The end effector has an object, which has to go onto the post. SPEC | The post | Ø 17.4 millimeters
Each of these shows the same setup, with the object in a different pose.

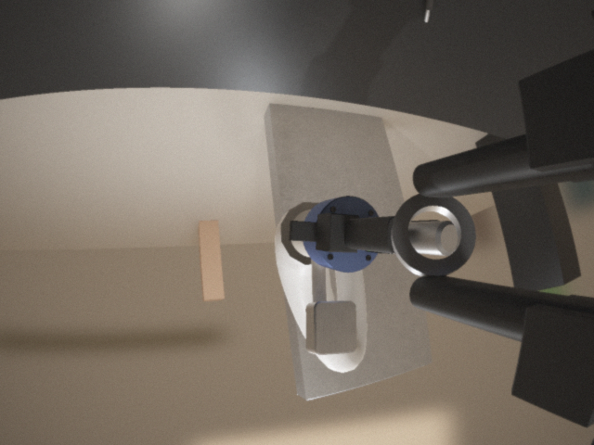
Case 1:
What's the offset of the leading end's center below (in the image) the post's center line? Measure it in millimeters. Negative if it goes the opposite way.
-0.7
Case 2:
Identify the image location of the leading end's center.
(432, 236)
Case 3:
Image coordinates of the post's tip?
(450, 238)
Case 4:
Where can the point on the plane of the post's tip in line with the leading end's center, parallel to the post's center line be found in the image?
(402, 235)
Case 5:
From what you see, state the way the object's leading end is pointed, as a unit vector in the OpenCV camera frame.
[0.21, 0.33, 0.92]
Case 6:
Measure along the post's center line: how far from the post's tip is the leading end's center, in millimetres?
20.4 mm

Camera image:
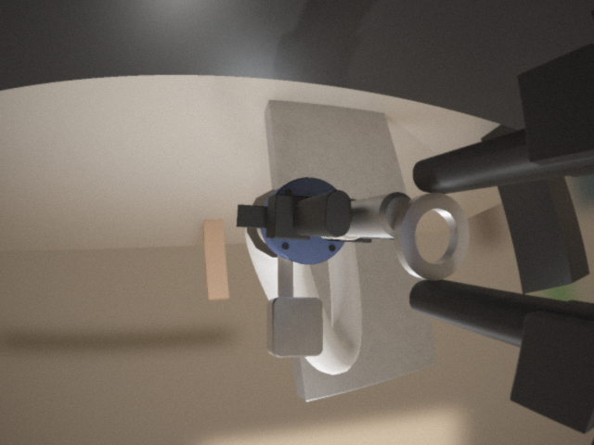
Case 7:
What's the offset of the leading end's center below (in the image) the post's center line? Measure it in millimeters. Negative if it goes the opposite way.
8.4
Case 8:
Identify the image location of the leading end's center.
(429, 236)
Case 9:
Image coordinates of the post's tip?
(401, 214)
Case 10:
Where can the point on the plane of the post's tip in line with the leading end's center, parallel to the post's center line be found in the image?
(428, 236)
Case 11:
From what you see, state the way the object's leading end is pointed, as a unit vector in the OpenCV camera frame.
[-0.19, 0.02, 0.98]
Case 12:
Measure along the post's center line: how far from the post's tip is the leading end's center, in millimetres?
0.9 mm

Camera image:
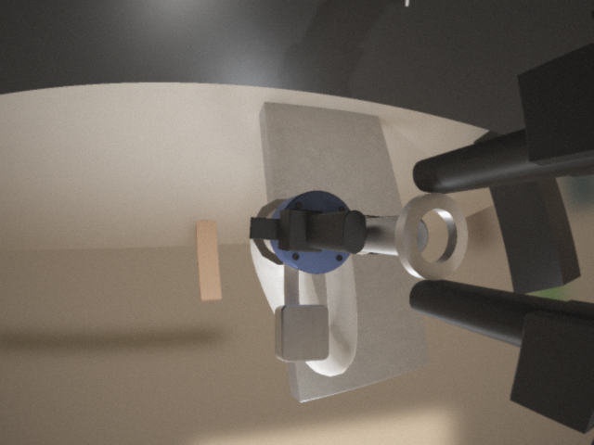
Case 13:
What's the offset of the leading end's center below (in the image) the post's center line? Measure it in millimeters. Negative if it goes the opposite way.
0.0
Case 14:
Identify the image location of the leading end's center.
(429, 236)
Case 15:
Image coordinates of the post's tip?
(415, 236)
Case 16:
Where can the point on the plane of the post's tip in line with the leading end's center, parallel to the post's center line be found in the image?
(415, 236)
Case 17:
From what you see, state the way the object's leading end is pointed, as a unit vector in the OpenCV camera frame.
[-0.27, 0.02, 0.96]
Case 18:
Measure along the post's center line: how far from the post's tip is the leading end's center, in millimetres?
9.1 mm

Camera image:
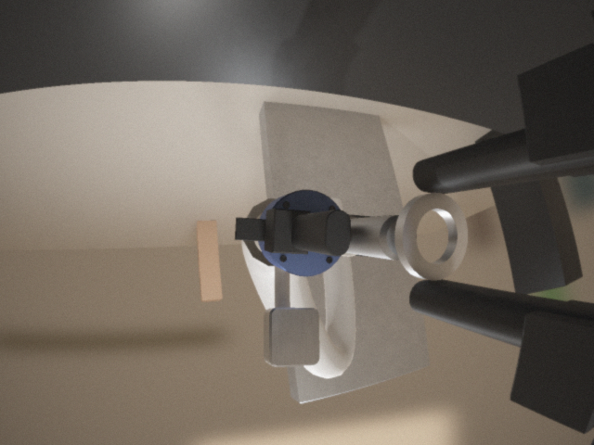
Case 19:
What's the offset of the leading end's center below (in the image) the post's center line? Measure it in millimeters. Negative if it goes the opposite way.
-0.8
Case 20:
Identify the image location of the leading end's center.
(429, 236)
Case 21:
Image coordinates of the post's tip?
(401, 237)
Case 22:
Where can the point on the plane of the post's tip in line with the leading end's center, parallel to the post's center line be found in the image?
(424, 236)
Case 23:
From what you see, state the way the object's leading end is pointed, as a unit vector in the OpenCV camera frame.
[-0.26, 0.03, 0.97]
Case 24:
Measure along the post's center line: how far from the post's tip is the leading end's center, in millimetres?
3.1 mm

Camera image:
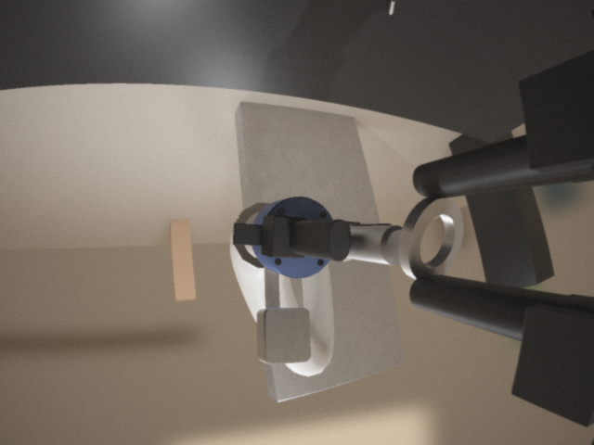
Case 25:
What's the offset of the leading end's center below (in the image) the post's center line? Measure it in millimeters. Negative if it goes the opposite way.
-3.6
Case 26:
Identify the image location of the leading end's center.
(428, 238)
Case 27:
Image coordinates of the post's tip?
(399, 245)
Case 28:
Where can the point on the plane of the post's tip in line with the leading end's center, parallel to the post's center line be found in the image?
(399, 237)
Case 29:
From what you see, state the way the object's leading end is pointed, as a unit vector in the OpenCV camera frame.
[-0.43, -0.22, 0.87]
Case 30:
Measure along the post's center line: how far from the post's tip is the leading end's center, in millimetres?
18.1 mm

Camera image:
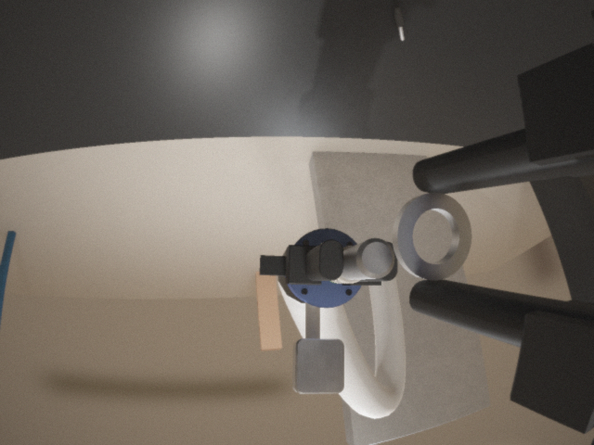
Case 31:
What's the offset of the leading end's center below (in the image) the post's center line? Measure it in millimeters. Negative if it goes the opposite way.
-2.4
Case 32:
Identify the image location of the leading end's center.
(430, 236)
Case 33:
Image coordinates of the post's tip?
(377, 257)
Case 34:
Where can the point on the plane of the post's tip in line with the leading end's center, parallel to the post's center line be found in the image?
(412, 242)
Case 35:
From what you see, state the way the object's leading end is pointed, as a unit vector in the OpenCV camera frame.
[-0.08, 0.04, 1.00]
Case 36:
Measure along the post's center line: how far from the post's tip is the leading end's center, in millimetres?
17.0 mm

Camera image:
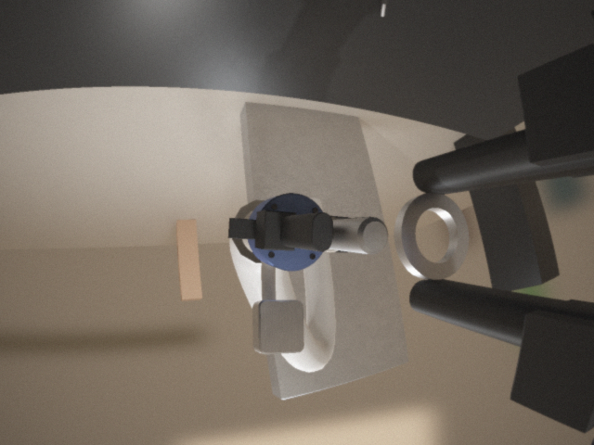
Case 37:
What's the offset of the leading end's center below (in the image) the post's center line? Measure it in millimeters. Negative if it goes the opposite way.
-0.2
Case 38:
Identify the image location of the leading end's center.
(429, 236)
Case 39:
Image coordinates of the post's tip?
(375, 235)
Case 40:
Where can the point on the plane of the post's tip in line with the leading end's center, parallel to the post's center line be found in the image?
(384, 235)
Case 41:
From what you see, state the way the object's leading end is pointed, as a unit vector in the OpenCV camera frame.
[-0.22, 0.14, 0.97]
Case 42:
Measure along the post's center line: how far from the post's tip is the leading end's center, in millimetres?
30.9 mm

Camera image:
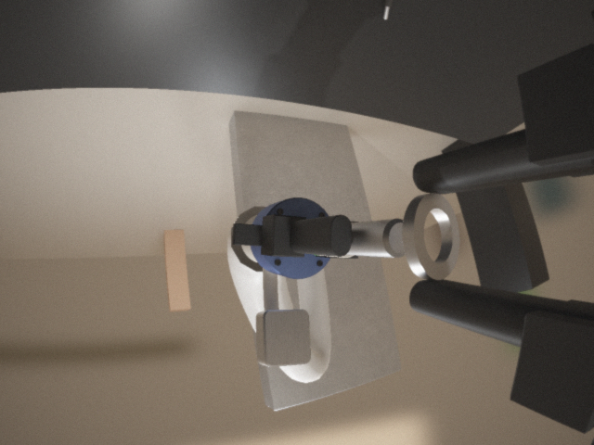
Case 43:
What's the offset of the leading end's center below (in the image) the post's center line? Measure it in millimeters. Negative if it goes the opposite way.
-0.2
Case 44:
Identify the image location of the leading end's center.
(427, 237)
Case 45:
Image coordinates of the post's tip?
(400, 238)
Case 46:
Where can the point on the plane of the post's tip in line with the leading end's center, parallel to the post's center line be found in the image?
(396, 237)
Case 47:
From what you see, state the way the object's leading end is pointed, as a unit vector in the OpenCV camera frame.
[-0.53, 0.11, 0.84]
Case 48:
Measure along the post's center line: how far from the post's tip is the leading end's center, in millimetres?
19.0 mm
